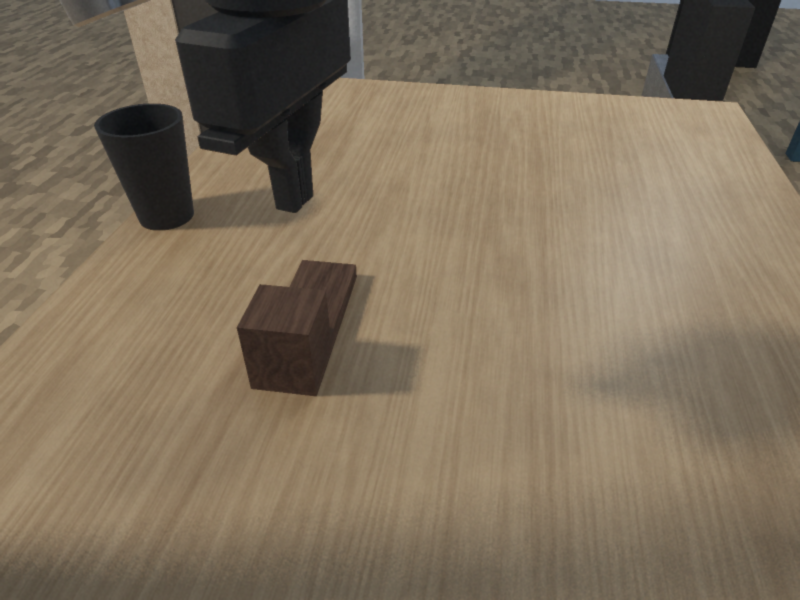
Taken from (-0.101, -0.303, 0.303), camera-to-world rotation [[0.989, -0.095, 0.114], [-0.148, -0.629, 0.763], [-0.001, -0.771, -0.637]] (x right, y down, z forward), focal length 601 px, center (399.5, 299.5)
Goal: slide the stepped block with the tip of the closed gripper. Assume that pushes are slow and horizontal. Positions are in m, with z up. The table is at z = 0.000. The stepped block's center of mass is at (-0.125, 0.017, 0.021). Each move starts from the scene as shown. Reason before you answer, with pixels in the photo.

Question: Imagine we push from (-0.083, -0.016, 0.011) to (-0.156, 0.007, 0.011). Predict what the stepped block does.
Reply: Center of mass: (298, 326)
Path: (362, 362) to (254, 351)
Looking along the push, its line passes 0.019 m left of the center of mass.
Pushing on the left turns it clockwise.
Answer: It slides, and turns clockwise by about 35° (seen from above).

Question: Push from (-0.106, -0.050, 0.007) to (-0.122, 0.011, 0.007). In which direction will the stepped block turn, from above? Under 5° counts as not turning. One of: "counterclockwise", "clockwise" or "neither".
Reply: Center of mass: (298, 326)
Path: (331, 409) to (303, 345)
Looking along the push, its line passes 0.001 m right of the center of mass.
The fingertip meets that side 58° from head-on, so it slides along it, and the force ends up left of the center of mass.
That turns it clockwise.
Answer: clockwise

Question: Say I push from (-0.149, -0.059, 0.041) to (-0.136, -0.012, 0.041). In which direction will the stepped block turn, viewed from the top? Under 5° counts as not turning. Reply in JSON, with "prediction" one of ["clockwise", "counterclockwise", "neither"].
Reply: Center of mass: (298, 326)
Path: (254, 392) to (277, 335)
Looking along the push, its line passes 0.003 m left of the center of mass.
That leaves almost no lever to turn it.
Answer: {"prediction": "neither"}
